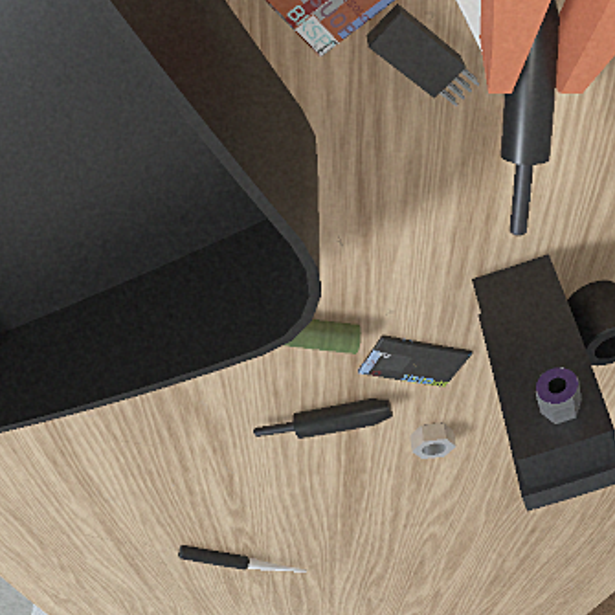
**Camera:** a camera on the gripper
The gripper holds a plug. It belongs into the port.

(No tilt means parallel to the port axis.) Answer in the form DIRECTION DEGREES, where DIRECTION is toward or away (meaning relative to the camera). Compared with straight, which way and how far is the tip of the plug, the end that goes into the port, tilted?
toward 21
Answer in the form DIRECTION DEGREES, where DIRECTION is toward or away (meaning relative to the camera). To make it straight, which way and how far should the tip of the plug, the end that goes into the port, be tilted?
away 21
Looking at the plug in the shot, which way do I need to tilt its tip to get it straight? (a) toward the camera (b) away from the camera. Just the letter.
b
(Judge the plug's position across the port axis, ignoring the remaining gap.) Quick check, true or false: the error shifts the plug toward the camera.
False
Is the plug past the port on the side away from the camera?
Yes
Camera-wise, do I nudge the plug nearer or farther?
nearer
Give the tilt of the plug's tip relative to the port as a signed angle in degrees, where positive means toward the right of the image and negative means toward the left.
-18°
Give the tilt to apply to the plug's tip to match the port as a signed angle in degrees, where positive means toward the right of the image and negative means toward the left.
+18°
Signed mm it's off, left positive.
1.0 mm
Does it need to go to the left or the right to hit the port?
right
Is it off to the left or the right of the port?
left
